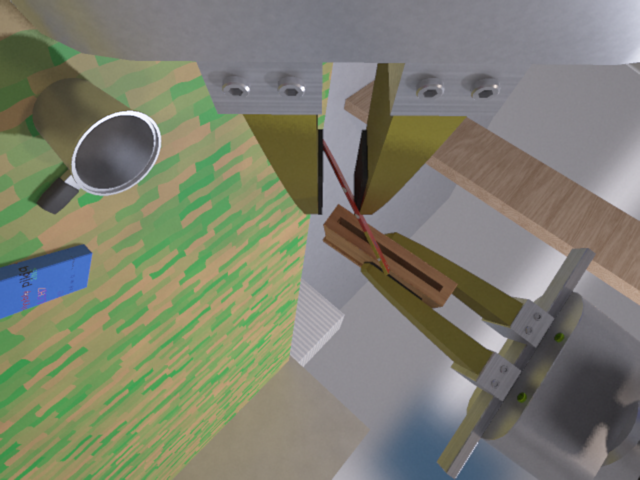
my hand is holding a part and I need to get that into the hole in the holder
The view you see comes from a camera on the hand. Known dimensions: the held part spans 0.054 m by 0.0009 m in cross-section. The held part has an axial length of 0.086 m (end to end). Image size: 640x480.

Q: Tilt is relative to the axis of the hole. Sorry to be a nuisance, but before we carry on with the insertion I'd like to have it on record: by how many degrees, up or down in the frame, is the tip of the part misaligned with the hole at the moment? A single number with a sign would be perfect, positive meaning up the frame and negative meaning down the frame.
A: +8°

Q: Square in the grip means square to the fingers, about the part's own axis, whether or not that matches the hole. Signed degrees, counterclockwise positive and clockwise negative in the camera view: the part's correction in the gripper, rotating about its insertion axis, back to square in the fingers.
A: -27°

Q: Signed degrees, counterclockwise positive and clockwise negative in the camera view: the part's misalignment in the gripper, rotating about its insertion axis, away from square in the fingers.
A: 27°

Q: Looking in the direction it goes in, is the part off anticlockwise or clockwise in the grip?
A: anticlockwise

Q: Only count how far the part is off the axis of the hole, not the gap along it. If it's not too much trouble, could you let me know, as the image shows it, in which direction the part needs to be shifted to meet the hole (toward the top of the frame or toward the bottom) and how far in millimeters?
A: Toward the bottom of the frame, 17.1 mm

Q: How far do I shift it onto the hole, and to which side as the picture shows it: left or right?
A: 12.0 mm to the right

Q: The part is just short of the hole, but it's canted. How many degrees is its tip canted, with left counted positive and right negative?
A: -6°

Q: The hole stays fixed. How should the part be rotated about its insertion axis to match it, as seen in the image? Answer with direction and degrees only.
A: counterclockwise 29 degrees

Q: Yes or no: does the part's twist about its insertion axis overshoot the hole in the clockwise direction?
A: Yes

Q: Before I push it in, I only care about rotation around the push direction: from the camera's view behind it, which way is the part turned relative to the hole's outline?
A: Clockwise
